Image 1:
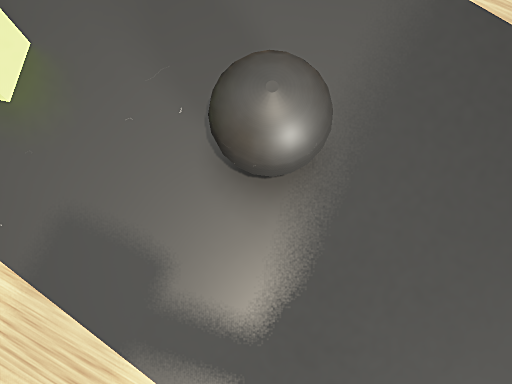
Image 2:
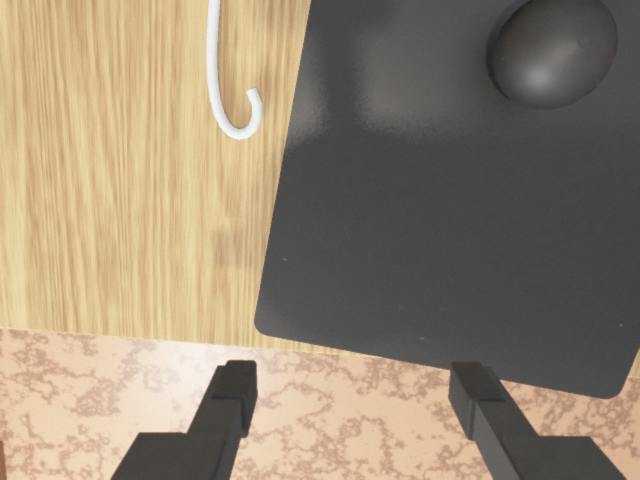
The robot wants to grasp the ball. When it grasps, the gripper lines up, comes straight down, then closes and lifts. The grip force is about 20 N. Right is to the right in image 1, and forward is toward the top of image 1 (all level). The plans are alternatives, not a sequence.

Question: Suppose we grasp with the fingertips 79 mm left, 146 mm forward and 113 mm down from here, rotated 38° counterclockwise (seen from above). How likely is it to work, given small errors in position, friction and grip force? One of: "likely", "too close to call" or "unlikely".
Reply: likely

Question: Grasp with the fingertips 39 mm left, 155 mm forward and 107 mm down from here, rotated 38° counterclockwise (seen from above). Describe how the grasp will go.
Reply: It slips out as the fingers close.

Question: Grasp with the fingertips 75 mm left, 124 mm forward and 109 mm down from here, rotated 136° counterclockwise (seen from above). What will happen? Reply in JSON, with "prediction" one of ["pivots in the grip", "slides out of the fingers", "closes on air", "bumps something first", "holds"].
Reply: {"prediction": "bumps something first"}
